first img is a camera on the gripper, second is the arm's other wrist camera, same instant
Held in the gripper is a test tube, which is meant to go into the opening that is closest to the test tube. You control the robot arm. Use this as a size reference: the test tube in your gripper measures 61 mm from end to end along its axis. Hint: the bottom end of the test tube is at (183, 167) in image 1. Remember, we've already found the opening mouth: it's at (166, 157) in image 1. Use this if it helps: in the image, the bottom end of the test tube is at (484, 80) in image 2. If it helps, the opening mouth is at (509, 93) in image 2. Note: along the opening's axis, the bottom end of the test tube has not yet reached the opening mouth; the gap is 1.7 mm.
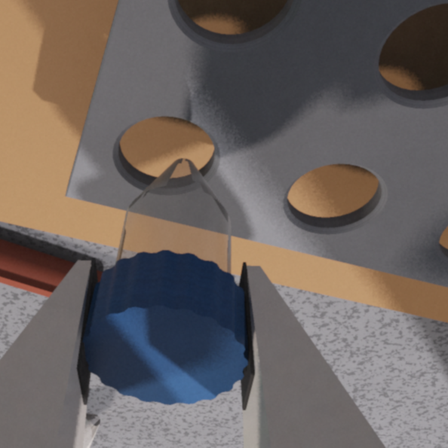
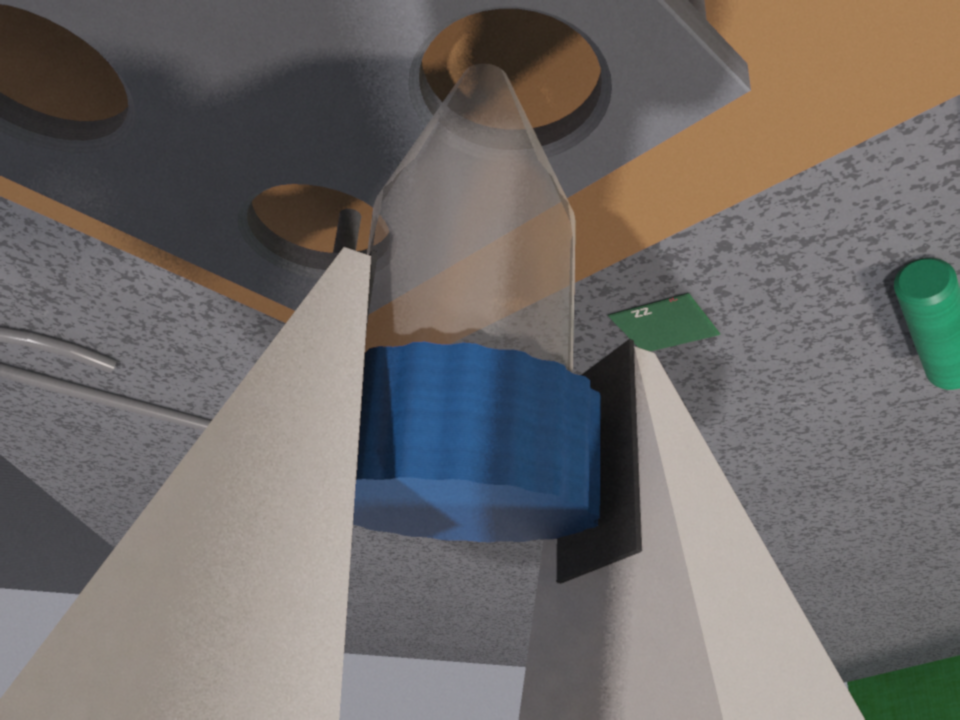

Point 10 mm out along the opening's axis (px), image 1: (164, 183)
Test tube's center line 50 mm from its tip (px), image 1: (168, 315)
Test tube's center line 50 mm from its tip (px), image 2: (459, 422)
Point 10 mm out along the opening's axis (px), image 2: (506, 145)
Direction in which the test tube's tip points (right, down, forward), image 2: [0.06, -0.92, 0.38]
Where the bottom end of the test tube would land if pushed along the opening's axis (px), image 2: (485, 71)
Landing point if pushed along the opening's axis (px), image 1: (183, 163)
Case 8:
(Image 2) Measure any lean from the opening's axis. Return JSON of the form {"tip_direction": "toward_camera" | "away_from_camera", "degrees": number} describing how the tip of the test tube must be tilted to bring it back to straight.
{"tip_direction": "away_from_camera", "degrees": 5.5}
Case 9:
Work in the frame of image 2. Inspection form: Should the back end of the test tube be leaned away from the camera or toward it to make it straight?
The back end should be leaned 5.5° toward the camera.
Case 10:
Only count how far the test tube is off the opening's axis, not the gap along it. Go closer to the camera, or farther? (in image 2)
Farther.
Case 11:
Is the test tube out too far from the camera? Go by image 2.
No
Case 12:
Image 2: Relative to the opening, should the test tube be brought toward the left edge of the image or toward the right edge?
It should be brought toward the right edge.
